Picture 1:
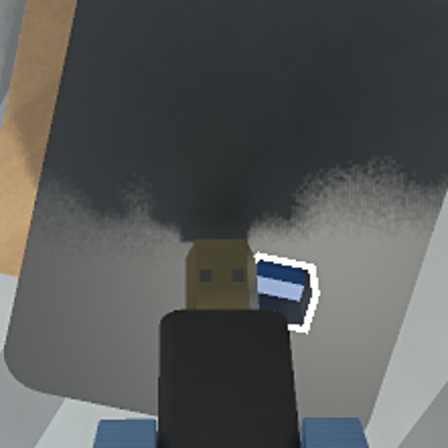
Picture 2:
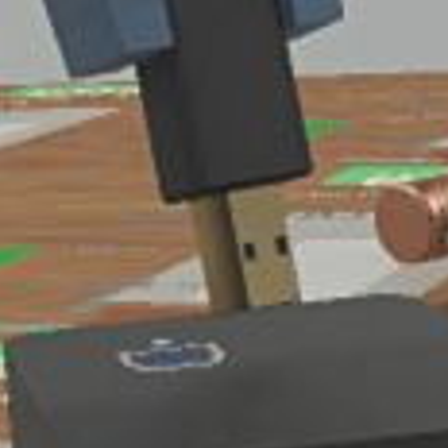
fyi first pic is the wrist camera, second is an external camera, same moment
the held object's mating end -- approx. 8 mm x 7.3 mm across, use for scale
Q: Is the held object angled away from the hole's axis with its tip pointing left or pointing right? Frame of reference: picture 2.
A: Right
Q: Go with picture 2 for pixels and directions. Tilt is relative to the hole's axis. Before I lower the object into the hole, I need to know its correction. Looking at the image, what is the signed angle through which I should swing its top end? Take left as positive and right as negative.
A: -7°
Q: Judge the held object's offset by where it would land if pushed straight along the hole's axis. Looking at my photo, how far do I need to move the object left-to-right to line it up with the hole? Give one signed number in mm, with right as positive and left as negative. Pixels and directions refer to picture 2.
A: -9 mm
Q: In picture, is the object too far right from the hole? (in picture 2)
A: Yes
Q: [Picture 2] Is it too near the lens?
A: Yes
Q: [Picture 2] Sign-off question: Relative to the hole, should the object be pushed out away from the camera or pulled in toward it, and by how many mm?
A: Out away from the camera, 4 mm
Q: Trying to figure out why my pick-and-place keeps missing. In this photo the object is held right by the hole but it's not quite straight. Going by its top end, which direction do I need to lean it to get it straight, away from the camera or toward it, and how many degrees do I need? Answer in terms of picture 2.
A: Toward the camera, 11°
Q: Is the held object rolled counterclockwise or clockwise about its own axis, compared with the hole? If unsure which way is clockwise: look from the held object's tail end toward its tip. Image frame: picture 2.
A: Counterclockwise
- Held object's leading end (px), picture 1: (220, 261)
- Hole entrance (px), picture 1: (276, 291)
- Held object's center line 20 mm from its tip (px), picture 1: (226, 408)
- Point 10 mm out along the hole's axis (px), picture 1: (280, 343)
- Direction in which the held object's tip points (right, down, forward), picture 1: [0.00, -0.52, 0.85]
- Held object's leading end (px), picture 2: (262, 308)
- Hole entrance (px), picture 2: (174, 358)
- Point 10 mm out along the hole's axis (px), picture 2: (166, 261)
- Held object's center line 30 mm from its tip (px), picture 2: (202, 16)
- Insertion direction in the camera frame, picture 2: [0.08, 0.99, 0.09]
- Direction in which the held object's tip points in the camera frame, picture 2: [0.19, 0.97, -0.12]
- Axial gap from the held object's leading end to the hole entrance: 5 mm
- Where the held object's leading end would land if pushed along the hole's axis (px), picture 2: (266, 360)
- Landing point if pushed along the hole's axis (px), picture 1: (220, 236)
